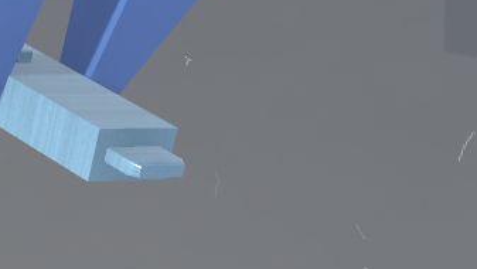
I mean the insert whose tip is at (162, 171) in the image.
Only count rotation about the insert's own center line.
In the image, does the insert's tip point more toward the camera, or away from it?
toward

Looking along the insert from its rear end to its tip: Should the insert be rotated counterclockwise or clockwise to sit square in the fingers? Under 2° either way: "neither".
counterclockwise

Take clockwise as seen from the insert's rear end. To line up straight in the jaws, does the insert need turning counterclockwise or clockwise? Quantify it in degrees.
8° counterclockwise

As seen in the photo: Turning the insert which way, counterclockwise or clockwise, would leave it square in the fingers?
clockwise
